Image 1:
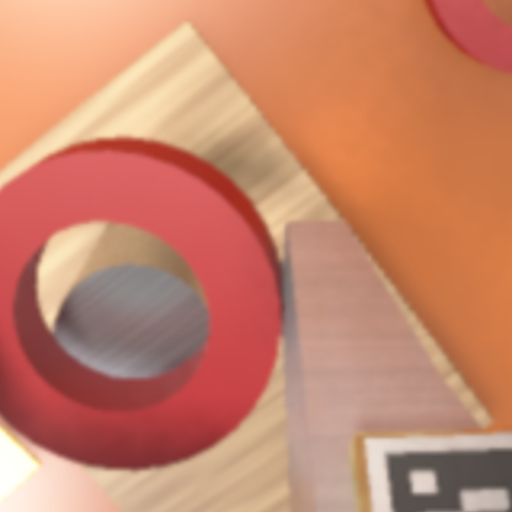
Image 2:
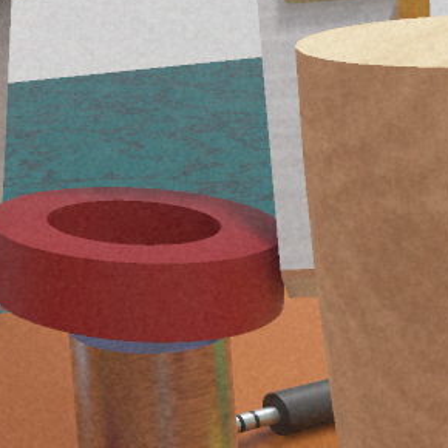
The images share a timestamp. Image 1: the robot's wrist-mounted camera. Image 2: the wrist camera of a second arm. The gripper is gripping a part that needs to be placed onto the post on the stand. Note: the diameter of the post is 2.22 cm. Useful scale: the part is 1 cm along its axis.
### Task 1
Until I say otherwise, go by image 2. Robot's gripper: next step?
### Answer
Swing the part's tail end 4.5 degrees to the left, pivoting on its leading end. Move the part 1.8 mm to the right and 9.6 mm further from the camera. Then slide it straight on.
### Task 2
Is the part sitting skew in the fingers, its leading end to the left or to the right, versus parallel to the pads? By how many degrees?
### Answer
Left, 7.0 degrees
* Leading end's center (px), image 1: (127, 292)
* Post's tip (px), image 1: (133, 344)
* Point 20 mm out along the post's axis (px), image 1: (113, 406)
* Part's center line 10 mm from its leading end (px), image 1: (109, 319)
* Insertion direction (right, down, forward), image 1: [0.04, -0.24, 0.97]
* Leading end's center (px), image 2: (132, 294)
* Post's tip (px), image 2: (147, 326)
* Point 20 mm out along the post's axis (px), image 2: (137, 189)
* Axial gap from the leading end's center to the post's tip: 7.9 mm
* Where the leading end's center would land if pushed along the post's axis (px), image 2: (136, 350)
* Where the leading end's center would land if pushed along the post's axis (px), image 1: (134, 273)
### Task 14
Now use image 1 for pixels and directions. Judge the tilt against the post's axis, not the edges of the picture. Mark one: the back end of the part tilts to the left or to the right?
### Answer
left
